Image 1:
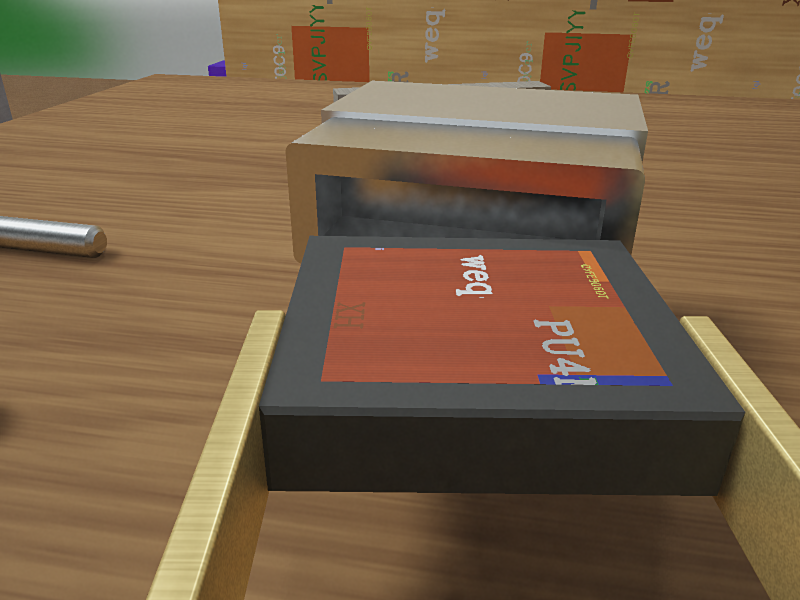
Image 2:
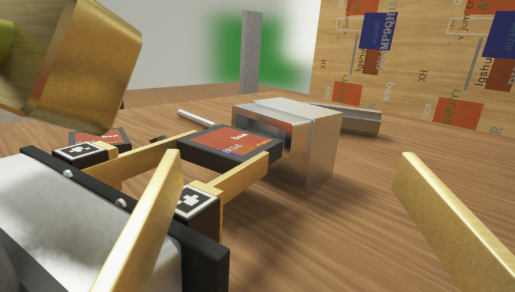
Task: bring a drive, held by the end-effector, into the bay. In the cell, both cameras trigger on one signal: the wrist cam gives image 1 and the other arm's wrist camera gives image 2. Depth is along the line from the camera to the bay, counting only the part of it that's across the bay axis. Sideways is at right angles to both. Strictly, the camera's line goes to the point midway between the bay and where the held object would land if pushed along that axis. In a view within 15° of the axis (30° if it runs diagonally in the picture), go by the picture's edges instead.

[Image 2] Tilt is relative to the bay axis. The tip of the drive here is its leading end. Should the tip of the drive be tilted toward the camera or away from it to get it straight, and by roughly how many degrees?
Toward the camera, 13°
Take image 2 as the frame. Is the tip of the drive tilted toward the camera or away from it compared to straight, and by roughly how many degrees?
Away from the camera, 13°
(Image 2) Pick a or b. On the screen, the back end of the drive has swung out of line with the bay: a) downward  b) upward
a
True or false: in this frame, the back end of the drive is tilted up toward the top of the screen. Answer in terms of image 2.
False
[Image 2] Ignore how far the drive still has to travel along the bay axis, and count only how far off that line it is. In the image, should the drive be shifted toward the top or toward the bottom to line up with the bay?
Toward the top
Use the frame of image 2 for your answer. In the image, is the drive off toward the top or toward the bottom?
Bottom
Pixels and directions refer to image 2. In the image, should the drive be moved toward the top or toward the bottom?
Top
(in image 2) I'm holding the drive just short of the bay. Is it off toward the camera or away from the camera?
It's off toward the camera.
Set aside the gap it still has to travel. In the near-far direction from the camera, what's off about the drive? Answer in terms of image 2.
It's too near the camera.
